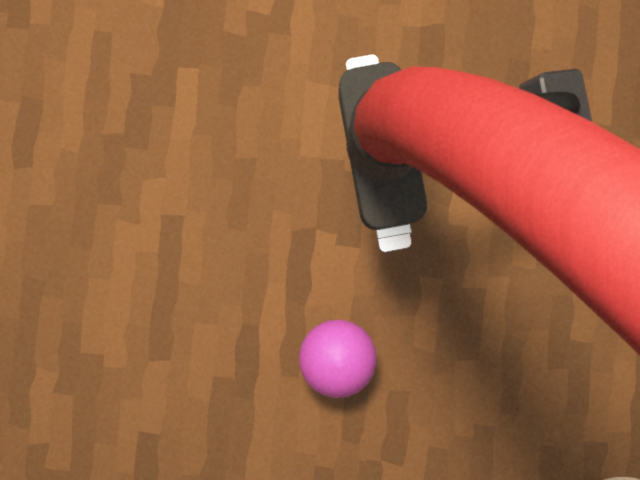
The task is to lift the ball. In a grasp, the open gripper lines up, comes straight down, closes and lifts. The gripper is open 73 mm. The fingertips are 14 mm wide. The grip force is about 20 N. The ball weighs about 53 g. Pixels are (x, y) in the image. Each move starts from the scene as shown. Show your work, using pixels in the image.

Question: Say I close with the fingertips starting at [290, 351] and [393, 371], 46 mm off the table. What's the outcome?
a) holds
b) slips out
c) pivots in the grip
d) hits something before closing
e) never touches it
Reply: Way in: clear.
The fingers overlap it by 9 mm from their tips.
They meet a corner or a slope.
That's too steep for friction to hold.
Answer: b

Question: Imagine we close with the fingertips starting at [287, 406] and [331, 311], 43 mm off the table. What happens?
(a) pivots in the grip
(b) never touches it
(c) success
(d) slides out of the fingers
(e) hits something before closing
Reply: Way in: clear.
The fingers overlap it by 10 mm from their tips.
They meet a corner or a slope.
That's too steep for friction to hold.
Answer: d
